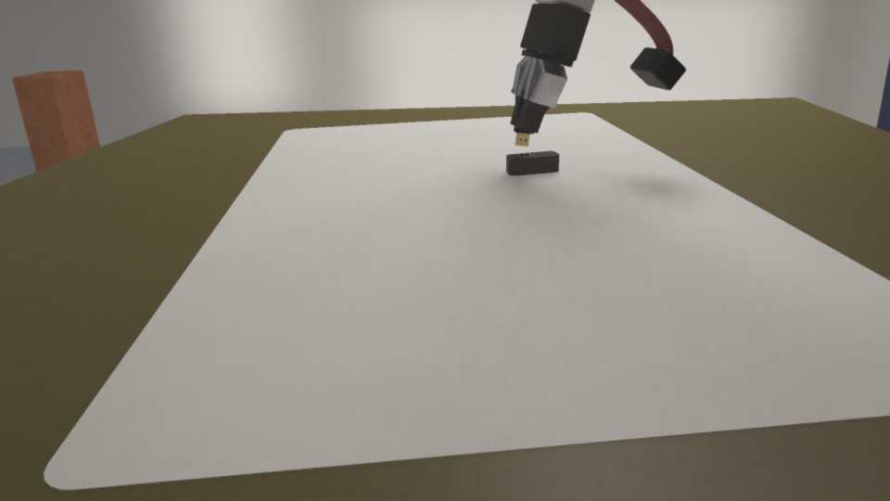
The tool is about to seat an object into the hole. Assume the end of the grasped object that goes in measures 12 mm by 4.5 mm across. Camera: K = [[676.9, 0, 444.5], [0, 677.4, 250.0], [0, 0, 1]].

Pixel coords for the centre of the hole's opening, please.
(526, 155)

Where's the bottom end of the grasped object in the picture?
(521, 145)

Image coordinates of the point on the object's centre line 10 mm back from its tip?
(523, 134)

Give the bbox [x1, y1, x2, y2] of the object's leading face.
[514, 144, 528, 146]

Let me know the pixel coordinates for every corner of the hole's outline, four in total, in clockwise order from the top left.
(519, 155), (532, 154), (534, 155), (521, 156)

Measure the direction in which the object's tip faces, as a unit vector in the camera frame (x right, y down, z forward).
[-0.13, 0.93, 0.35]

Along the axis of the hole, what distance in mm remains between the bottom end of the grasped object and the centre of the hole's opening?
7.2 mm

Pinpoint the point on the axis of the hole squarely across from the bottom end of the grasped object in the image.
(526, 147)

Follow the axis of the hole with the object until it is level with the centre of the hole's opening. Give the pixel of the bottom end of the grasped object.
(521, 153)

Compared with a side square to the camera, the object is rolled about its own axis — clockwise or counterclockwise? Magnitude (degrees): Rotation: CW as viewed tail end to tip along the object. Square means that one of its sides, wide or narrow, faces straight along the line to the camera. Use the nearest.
Hard to tell from this view: probably between 11.0 deg counterclockwise and 48.0 deg counterclockwise. I'd look again from closer, or from another side.

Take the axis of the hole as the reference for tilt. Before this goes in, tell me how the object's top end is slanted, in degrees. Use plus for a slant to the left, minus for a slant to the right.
-9.8°

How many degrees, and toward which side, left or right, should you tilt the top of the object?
9.8 degrees, left

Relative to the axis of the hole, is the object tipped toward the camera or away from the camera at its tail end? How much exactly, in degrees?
1.2 deg away

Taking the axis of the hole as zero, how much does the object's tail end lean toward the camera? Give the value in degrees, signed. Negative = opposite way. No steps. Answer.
-1.2

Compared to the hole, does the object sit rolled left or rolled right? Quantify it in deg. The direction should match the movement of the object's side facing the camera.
Can't tell exactly from this view: probably between 22.0 deg left and 14.0 deg right. I'd look again from closer, or from another side.

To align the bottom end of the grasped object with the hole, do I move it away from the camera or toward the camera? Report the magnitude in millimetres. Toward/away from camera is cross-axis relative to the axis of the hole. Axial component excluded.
Unclear from this view: probably between 14.0 mm toward and 3.0 mm away. I'd look again from closer, or from another side.
